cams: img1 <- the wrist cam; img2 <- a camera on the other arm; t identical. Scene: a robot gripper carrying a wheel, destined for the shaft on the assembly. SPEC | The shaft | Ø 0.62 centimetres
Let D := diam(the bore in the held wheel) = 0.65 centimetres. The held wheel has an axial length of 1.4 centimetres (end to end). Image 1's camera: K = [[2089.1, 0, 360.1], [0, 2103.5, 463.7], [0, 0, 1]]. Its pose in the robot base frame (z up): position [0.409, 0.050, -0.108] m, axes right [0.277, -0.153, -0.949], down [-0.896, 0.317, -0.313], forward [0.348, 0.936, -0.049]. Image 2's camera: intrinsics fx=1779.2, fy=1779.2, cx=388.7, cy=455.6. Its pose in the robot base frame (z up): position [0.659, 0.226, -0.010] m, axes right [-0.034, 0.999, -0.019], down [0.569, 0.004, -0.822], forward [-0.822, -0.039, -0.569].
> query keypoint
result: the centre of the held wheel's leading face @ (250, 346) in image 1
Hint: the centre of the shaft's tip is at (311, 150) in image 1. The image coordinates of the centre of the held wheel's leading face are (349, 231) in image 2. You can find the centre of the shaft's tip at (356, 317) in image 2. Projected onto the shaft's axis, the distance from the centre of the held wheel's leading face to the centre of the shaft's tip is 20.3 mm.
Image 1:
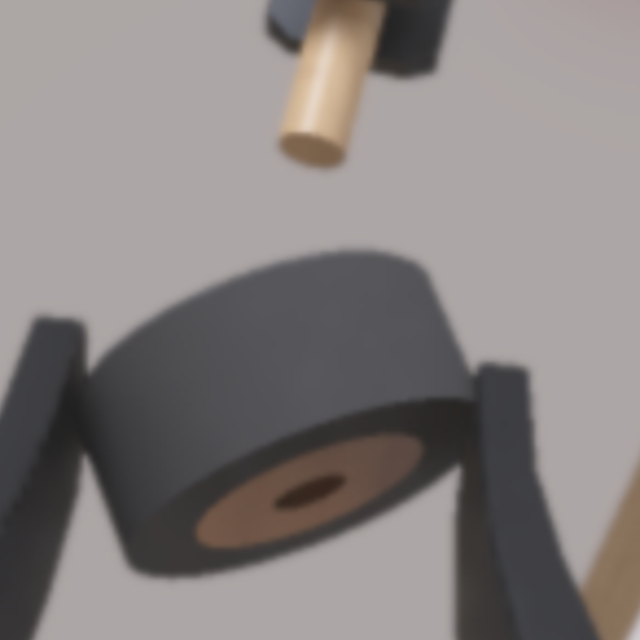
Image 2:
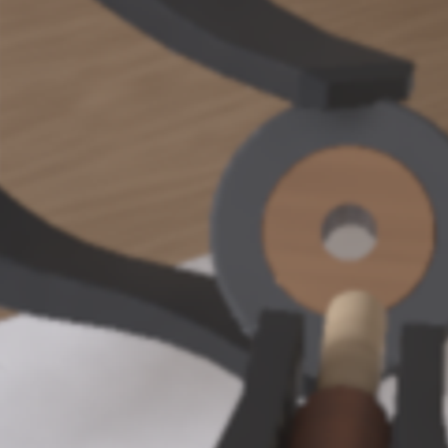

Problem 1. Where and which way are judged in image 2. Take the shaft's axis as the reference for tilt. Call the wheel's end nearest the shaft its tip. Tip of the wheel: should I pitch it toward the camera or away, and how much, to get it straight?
Away, 34°
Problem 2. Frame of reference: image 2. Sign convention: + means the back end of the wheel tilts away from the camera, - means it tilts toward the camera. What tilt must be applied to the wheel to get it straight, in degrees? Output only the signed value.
-34
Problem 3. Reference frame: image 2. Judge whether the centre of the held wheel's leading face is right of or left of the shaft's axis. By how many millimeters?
Left, 2.1 mm
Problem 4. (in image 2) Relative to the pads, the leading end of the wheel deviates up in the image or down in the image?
Up
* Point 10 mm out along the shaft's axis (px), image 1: (285, 250)
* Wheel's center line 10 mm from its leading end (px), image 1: (293, 451)
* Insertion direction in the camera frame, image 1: [0.22, -0.91, 0.34]
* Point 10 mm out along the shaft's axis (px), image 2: (362, 276)
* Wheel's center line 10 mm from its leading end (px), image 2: (350, 246)
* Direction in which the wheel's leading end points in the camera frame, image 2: [0.01, -0.05, -1.00]
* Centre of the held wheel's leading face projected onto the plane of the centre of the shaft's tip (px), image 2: (337, 311)
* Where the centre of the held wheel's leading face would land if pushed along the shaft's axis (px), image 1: (306, 137)
